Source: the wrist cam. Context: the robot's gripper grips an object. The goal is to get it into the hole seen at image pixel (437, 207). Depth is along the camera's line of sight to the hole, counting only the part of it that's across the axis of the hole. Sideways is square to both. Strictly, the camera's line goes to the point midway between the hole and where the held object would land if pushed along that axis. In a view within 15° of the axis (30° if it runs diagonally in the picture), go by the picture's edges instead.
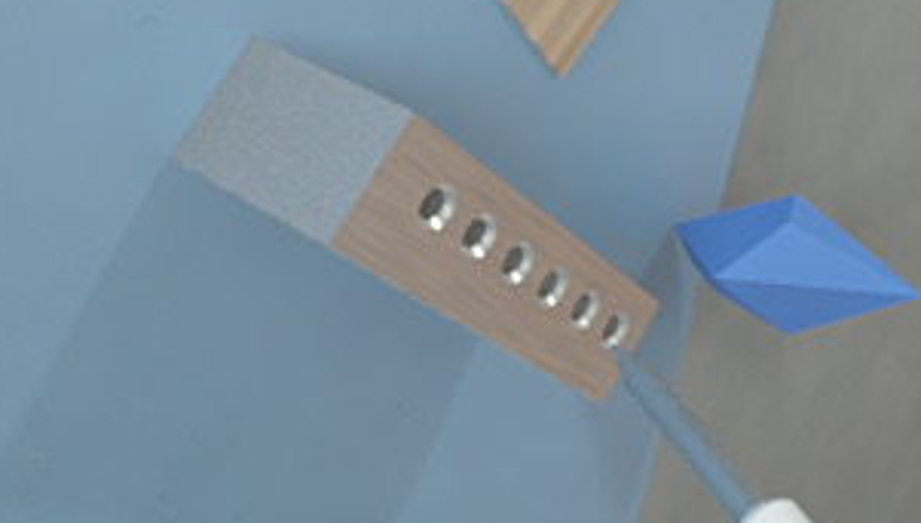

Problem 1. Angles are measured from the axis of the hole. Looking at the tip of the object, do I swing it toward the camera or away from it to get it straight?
Toward
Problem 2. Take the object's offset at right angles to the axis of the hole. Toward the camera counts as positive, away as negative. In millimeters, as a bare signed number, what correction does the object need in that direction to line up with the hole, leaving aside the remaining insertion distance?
-4.6
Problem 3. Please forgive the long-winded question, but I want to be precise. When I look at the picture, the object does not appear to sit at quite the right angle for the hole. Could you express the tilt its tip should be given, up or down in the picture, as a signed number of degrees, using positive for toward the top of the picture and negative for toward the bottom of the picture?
-17.6°
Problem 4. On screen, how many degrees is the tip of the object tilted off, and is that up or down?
17.6°, up
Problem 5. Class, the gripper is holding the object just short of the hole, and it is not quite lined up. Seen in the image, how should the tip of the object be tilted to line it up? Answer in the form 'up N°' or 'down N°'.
down 17.6°
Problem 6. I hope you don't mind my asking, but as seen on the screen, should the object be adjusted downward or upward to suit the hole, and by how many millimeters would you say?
Upward, 6.2 mm
